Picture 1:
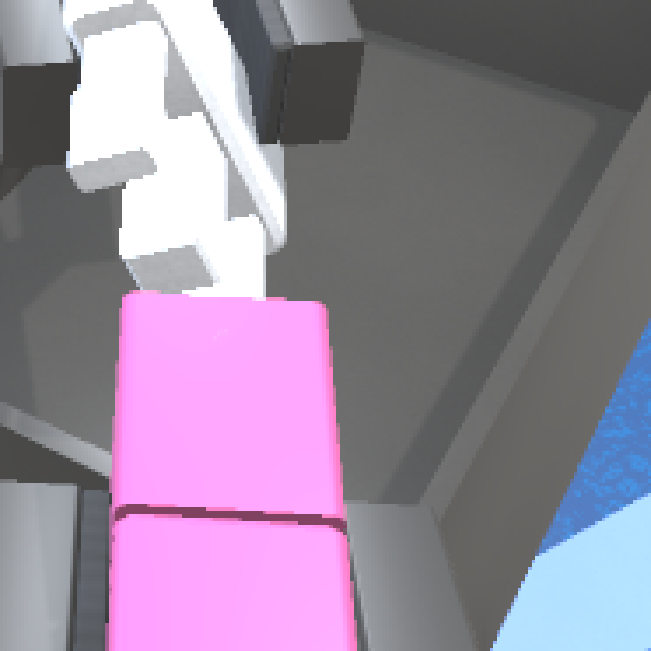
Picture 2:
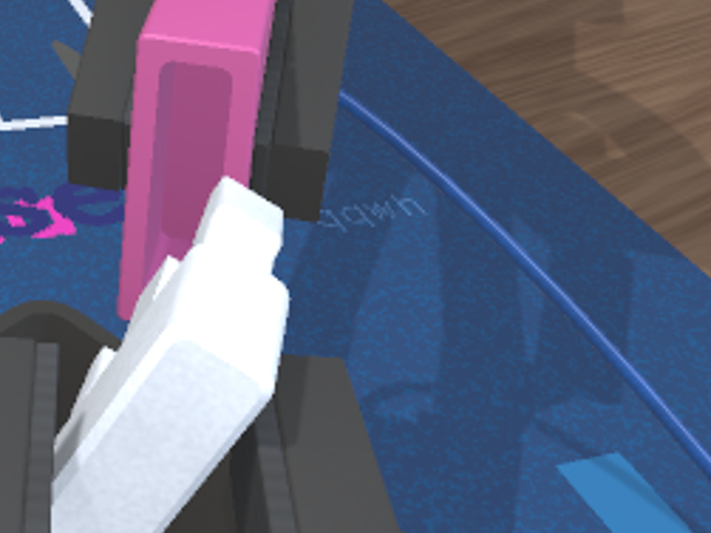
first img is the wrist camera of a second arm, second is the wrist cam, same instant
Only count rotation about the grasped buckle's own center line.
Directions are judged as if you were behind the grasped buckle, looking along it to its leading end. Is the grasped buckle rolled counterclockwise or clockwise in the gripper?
Clockwise

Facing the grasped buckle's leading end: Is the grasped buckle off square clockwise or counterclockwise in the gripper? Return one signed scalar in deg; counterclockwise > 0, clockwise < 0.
25
